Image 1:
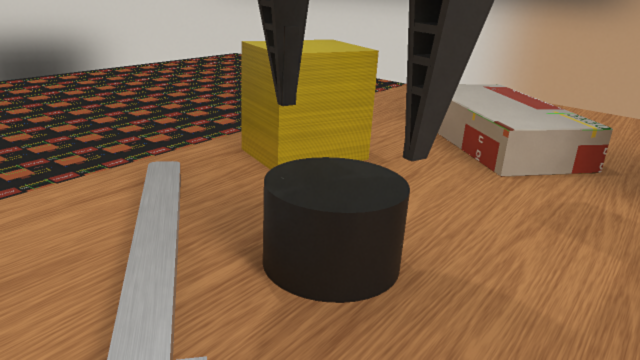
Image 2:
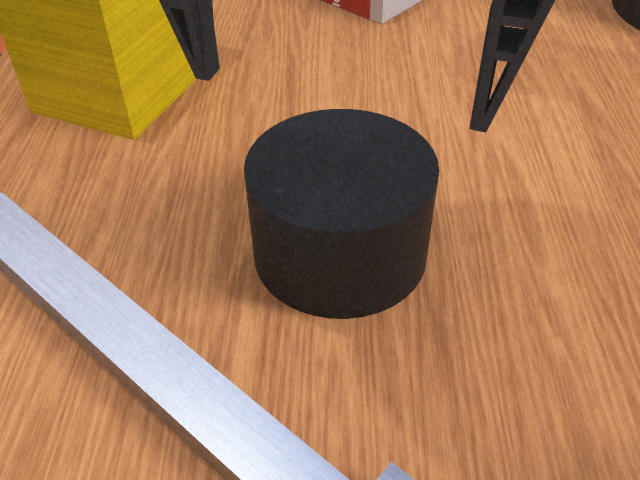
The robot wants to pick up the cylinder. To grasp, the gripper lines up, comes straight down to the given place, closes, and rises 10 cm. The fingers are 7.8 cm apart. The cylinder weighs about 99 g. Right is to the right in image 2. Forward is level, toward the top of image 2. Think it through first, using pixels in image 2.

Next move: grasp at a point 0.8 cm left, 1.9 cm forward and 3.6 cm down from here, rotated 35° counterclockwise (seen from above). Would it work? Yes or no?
Open fingertips: [201, 176] and [418, 137]
Their height above the table: 2.5 cm
Way in: clear.
The fingers overlap it by 1.4 cm from their tips.
They meet a corner or a slope.
That's too steep for friction to hold.
Answer: No
